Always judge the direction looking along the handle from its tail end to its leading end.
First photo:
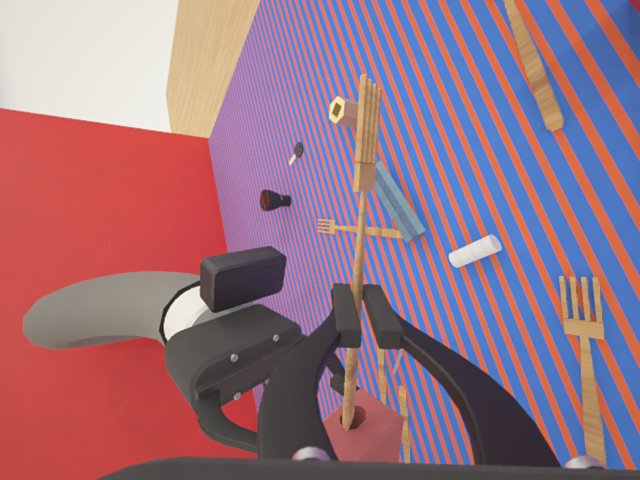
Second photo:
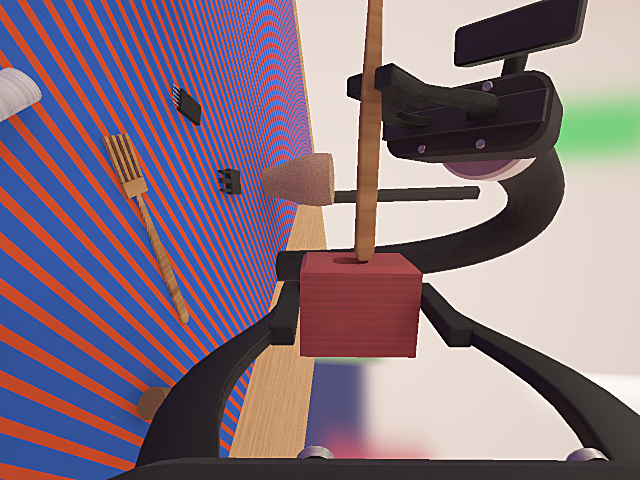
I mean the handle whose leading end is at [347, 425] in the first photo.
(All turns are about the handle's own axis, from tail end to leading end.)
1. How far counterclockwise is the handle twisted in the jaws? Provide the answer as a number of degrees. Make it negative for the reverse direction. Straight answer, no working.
-28

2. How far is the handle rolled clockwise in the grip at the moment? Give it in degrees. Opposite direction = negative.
28
